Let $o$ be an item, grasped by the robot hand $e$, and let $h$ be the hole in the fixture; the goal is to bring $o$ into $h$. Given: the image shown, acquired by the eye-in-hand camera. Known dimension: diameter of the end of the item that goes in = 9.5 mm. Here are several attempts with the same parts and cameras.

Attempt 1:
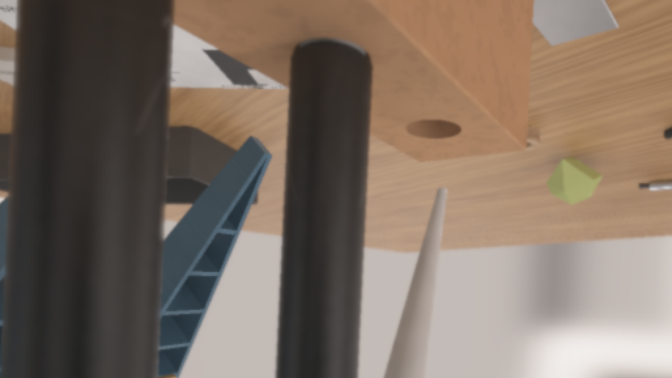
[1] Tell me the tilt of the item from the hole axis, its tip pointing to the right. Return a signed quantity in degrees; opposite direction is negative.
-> 9

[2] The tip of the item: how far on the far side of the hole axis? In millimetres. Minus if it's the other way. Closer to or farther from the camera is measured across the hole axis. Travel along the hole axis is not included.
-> 3.9
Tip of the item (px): x=442, y=189
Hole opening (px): x=433, y=129

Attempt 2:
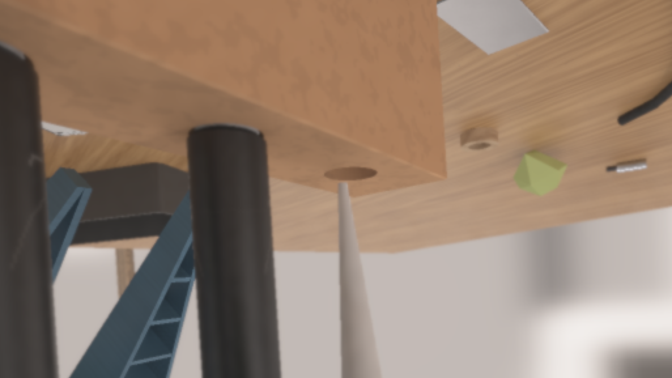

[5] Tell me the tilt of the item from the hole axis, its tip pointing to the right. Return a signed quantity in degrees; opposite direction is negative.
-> -2

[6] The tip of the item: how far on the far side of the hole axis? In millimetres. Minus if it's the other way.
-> -1.4
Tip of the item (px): x=342, y=183
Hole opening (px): x=350, y=174

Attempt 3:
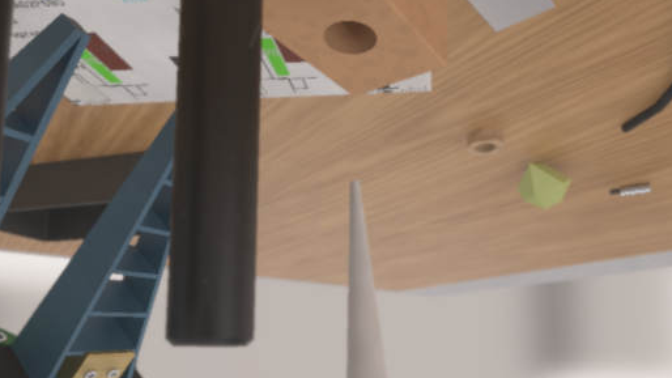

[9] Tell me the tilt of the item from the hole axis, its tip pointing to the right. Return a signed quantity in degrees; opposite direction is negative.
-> -4

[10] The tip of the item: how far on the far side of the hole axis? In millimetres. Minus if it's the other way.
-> 1.1
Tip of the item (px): x=354, y=181
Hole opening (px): x=350, y=38

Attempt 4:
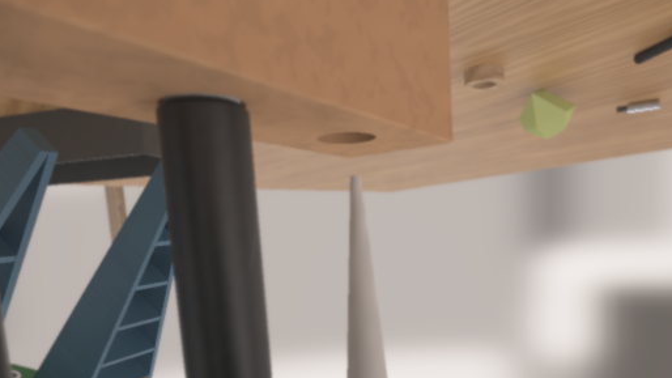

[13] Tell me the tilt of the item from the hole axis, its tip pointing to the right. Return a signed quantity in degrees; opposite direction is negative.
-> 0

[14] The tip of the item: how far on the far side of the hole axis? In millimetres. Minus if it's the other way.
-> -0.9
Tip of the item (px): x=355, y=176
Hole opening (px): x=346, y=138

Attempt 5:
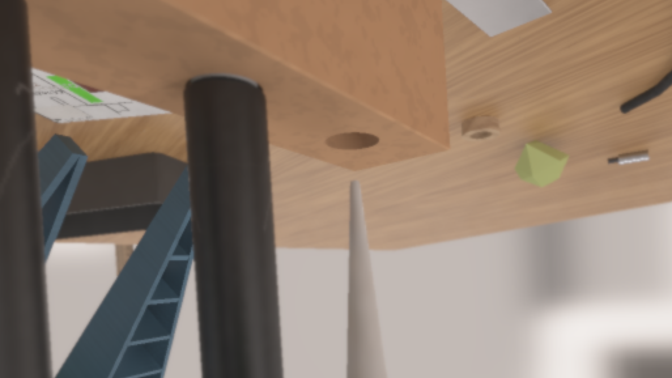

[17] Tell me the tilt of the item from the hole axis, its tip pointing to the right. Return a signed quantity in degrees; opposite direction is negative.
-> 0

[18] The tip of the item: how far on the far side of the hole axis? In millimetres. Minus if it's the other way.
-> 0.0
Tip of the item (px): x=354, y=181
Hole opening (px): x=352, y=141

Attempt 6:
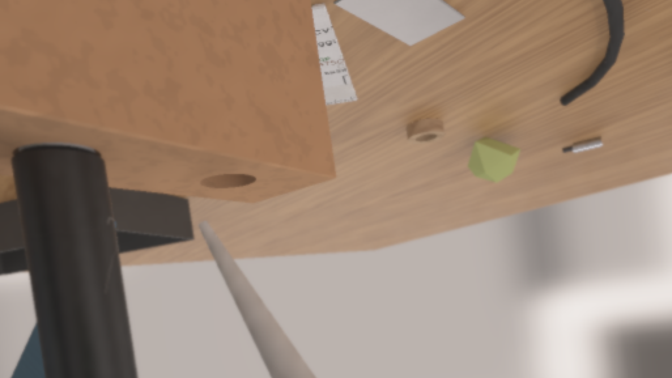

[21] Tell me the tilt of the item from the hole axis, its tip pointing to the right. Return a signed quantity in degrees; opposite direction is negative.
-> -21

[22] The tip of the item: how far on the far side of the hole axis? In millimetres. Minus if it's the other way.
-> -2.0
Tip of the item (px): x=202, y=223
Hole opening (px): x=228, y=181
